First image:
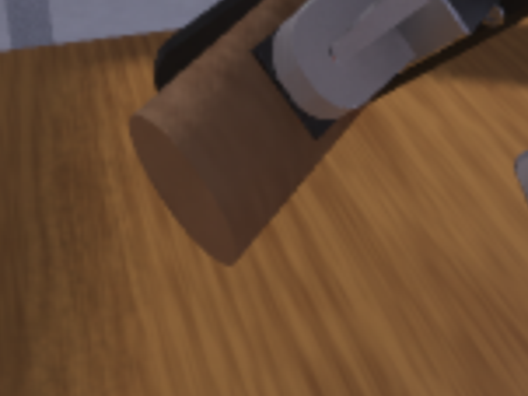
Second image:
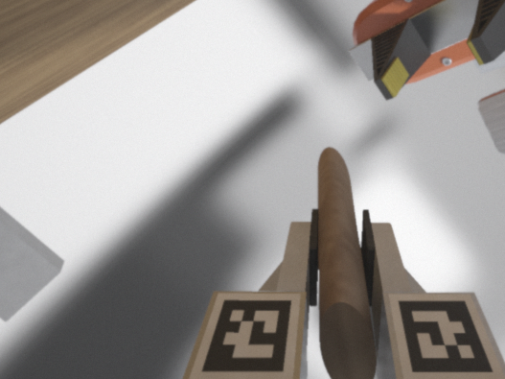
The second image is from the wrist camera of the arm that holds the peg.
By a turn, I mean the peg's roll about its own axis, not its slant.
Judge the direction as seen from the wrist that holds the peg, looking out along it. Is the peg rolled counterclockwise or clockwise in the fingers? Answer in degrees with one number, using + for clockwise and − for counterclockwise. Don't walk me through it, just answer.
-9

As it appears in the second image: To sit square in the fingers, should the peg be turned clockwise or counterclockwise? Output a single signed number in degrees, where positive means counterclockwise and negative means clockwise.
-9

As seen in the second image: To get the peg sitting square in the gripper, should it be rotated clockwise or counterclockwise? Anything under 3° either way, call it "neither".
Clockwise

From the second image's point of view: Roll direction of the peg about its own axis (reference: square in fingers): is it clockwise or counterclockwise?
Counterclockwise
